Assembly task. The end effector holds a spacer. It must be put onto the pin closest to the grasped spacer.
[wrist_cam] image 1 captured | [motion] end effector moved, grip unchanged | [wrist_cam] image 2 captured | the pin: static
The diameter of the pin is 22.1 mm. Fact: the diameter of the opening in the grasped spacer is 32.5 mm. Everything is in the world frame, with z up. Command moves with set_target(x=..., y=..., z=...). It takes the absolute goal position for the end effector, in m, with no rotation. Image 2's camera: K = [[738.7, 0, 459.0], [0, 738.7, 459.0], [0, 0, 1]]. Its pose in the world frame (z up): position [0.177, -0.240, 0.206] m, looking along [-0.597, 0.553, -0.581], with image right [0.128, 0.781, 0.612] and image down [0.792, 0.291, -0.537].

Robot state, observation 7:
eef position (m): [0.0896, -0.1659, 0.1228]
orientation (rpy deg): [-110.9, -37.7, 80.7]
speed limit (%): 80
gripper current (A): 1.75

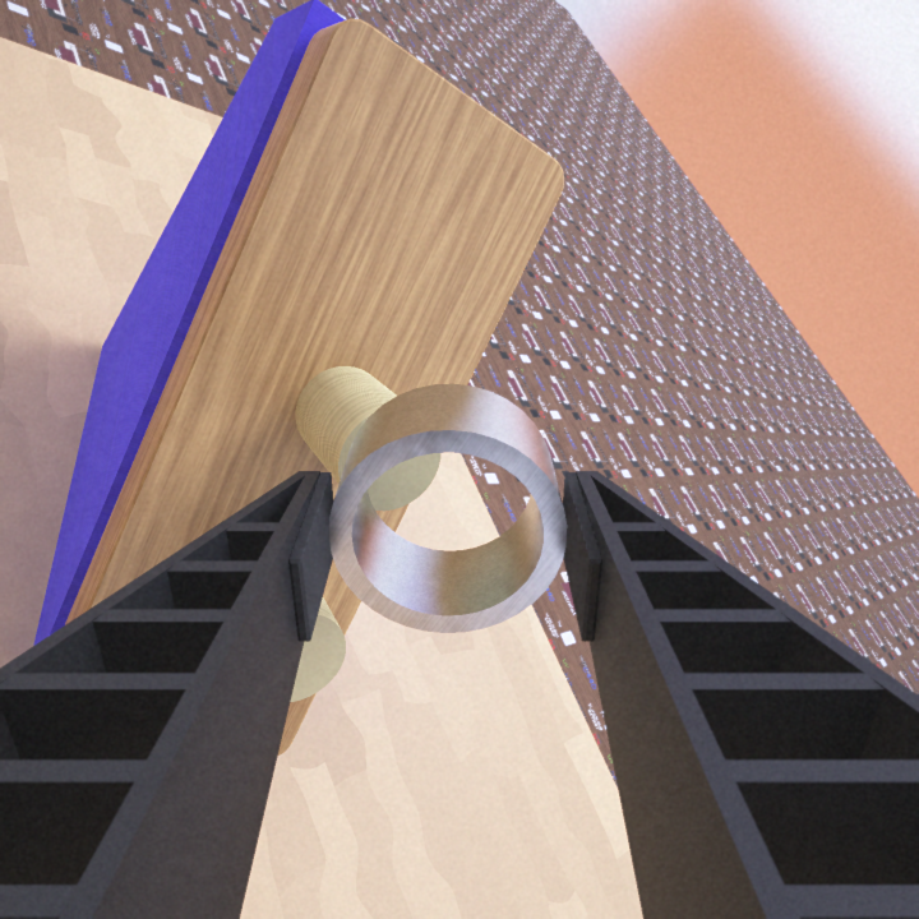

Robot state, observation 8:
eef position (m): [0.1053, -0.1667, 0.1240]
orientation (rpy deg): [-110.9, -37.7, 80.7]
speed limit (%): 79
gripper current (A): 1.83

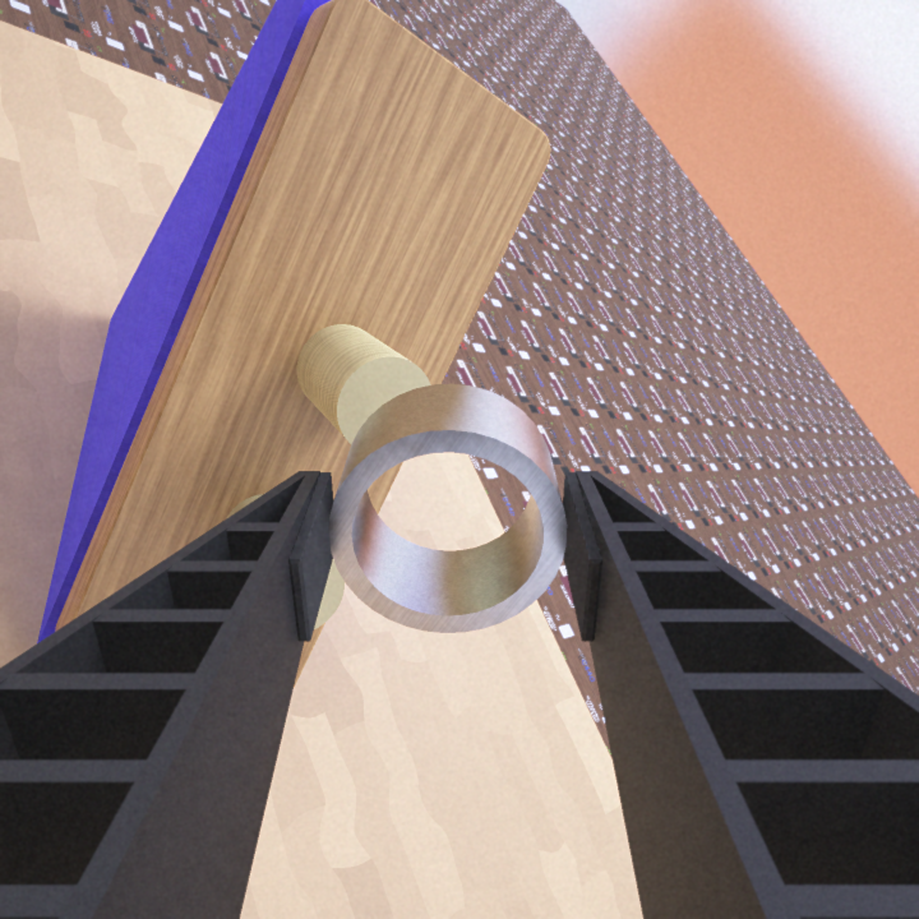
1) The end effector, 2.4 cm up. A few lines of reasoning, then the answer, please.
Now at [0.1053, -0.1667, 0.1240]
Move by [0.0000, 0.0000, 0.0240]
x: 0.1053 + 0.0000 = 0.1053
y: -0.1667 + 0.0000 = -0.1667
z: 0.1240 + 0.0240 = 0.1480
So: set_target(x=0.1053, y=-0.1667, z=0.1480)

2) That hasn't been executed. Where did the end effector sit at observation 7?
[0.0896, -0.1659, 0.1228]

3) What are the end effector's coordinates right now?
[0.1053, -0.1667, 0.1240]

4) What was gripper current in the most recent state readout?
1.83 A
